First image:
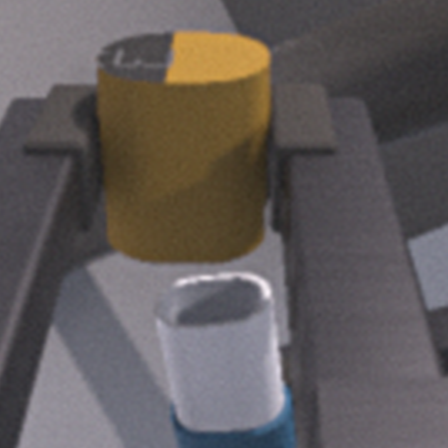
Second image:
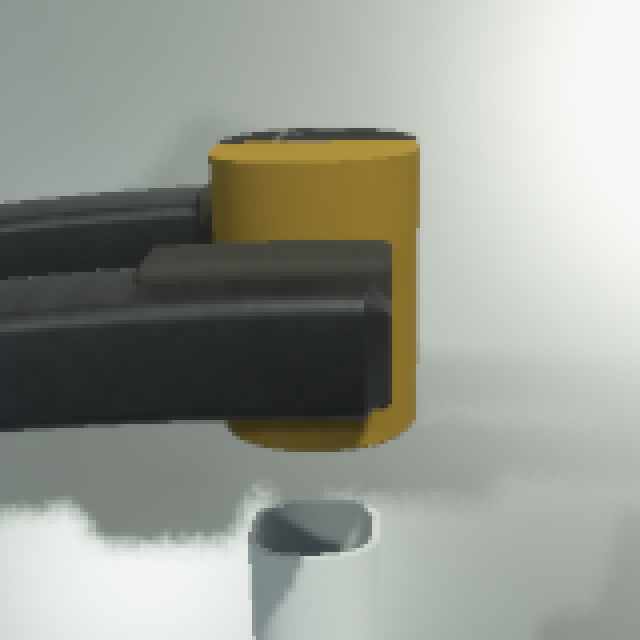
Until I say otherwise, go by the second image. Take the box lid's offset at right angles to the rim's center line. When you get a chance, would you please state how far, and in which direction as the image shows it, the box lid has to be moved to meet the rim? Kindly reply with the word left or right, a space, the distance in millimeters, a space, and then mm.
left 0.9 mm
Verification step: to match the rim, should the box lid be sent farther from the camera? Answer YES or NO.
NO
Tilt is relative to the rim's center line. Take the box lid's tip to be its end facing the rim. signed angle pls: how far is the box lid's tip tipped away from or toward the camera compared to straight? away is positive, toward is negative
+7°
